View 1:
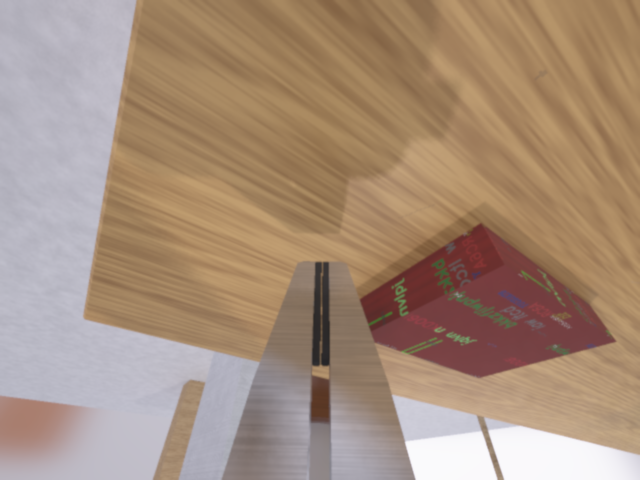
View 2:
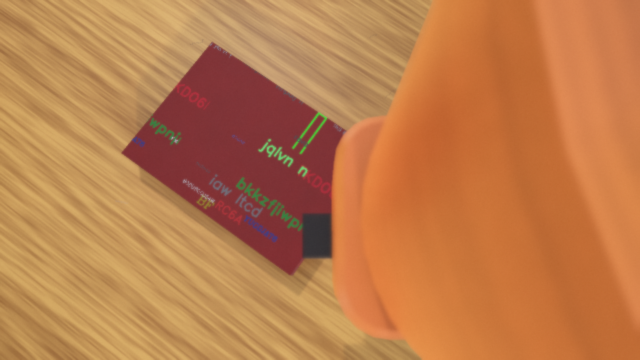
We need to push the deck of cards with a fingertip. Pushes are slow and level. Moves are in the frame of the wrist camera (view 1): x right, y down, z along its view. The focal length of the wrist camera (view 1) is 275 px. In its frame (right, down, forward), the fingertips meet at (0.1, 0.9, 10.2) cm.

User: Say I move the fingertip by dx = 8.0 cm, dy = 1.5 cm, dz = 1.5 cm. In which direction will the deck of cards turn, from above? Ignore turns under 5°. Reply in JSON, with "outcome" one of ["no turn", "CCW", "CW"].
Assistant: {"outcome": "CW"}
